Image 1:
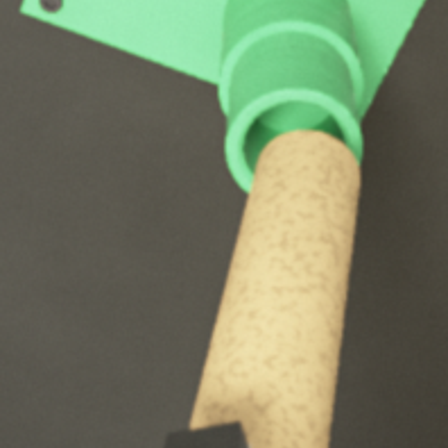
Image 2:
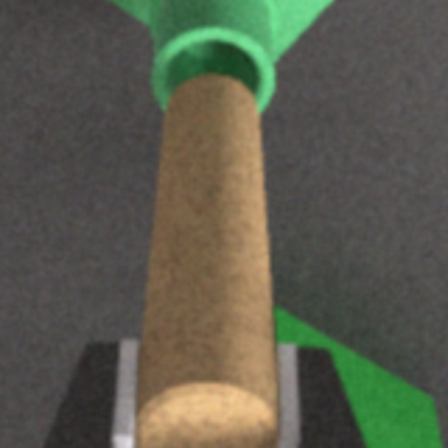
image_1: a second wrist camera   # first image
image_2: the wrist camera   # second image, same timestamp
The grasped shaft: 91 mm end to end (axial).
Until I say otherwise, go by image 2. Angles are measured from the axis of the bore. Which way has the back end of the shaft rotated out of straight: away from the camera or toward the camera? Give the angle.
Toward the camera, 8°

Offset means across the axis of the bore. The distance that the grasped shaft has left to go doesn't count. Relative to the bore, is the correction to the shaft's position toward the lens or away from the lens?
Toward the lens

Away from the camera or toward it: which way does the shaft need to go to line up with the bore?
toward

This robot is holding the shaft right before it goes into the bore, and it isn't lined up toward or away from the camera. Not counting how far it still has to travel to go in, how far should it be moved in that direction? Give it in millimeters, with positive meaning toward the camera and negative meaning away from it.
+2.3 mm
